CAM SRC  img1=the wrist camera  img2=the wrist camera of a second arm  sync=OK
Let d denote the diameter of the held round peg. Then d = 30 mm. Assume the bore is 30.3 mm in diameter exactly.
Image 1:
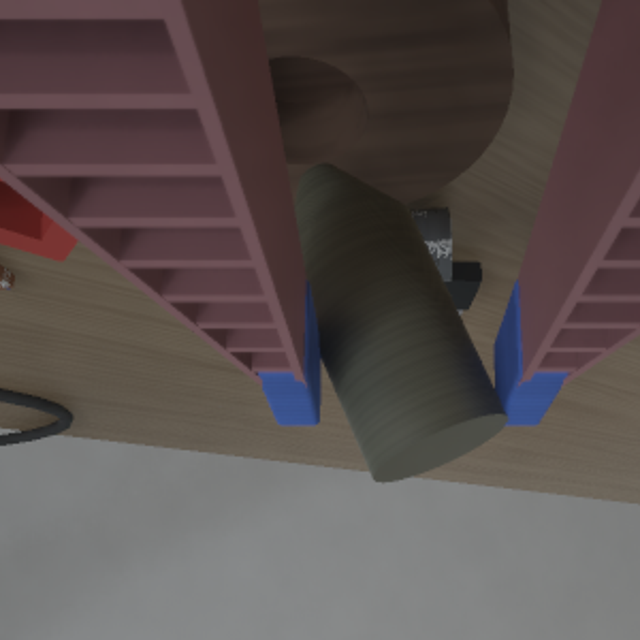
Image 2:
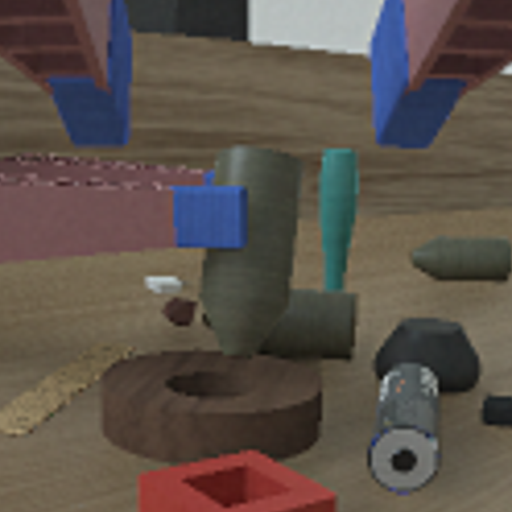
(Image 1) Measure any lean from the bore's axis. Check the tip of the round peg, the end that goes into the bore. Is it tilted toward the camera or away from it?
Away from it
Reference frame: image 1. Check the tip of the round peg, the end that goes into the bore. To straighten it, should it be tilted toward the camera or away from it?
Toward the camera
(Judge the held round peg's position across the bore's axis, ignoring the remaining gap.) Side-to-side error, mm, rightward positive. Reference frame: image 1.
4 mm
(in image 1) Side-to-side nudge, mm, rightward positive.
-4 mm
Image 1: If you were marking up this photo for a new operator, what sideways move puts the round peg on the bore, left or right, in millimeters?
Left, 4 mm
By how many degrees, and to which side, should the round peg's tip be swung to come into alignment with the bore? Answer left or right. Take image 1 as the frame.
20.0 degrees, right
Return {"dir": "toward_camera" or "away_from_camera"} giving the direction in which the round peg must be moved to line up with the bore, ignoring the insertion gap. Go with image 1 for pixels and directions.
{"dir": "toward_camera"}
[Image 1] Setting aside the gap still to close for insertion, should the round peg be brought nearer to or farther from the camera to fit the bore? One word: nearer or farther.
nearer
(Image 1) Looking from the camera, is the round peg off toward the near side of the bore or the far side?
Far side
